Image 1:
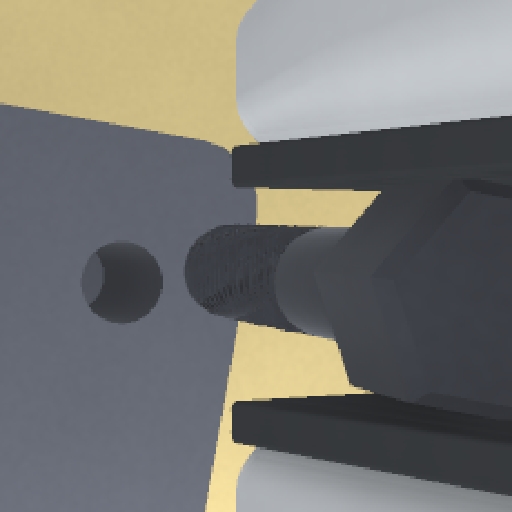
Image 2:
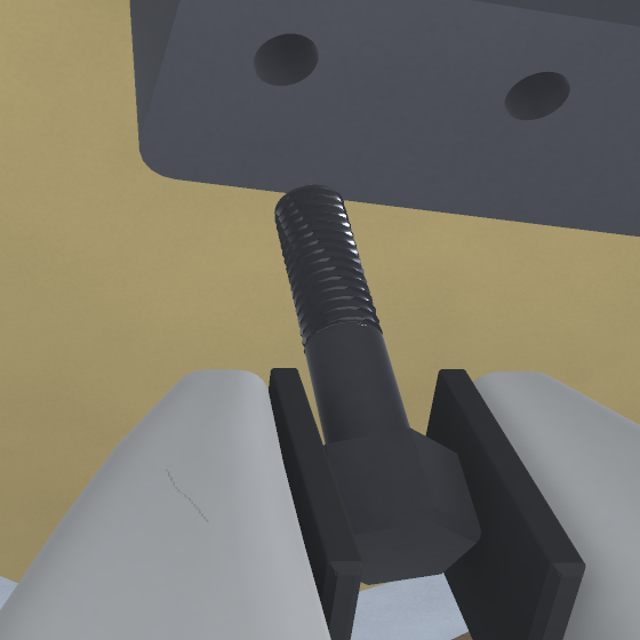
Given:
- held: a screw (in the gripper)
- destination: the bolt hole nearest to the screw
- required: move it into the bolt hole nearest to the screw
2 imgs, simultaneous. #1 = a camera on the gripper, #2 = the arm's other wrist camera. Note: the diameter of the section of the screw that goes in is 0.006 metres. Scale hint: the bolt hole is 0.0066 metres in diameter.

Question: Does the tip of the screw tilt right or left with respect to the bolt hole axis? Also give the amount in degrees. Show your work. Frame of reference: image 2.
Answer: Tip at (308, 207)
30 mm back along its center line: (397, 552)
If it were straight, that would be at (390, 552)
The difference has a component of 6.5 px right
At about 16.45 px/mm, that's 6.5 / 16.45 = 0.4 mm
Its tail end leans asin(0.4 / 30) = 1° that way, so its tip points left
So: 1° left

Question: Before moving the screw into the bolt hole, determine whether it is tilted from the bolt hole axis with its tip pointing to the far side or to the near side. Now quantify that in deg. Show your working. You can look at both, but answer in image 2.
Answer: If it were straight, the screw would be seen about 48° from end-on
It's seen about 48° from end-on
Its tail end leans 48 - 48 = 0°
So: 0°

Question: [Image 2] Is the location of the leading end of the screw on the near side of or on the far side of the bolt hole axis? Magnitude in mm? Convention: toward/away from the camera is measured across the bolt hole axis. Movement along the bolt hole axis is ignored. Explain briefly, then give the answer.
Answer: Image 2: tip at (308, 207), bolt hole at (285, 60)
Image 1: tip at (227, 270), bolt hole at (122, 282)
Let g be the gap along the axis, d the offset away from image 2's camera, and s the offset to the right in image 2
s ≈ -1.3 mm
In image 2 it looks 12.5 mm out along the axis: 0.62 g + 0.78 d + 0.01 s = 12.5
In image 1 it looks 6.4 mm out along the axis: 0.28 g - 0.86 d + 0.43 s = 6.4
Solving: g = 21.5 mm, d = -1.1 mm
So: 1.1 mm to the near side
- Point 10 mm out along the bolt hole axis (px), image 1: (162, 287)
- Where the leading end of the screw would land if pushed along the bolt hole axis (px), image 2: (271, 56)
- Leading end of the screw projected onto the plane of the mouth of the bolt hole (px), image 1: (128, 263)

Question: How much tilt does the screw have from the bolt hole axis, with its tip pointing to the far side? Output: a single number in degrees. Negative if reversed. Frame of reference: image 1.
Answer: 0
